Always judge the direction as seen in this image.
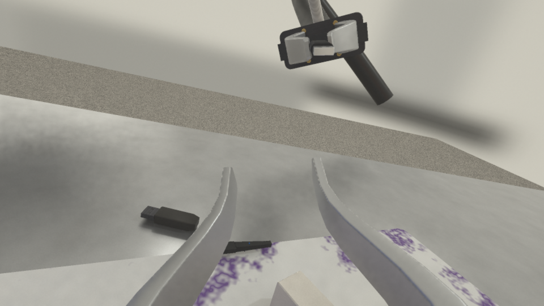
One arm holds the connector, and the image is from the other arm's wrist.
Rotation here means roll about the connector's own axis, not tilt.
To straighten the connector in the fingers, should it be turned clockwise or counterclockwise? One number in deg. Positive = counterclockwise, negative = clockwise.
12
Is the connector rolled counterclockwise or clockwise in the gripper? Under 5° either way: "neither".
Clockwise
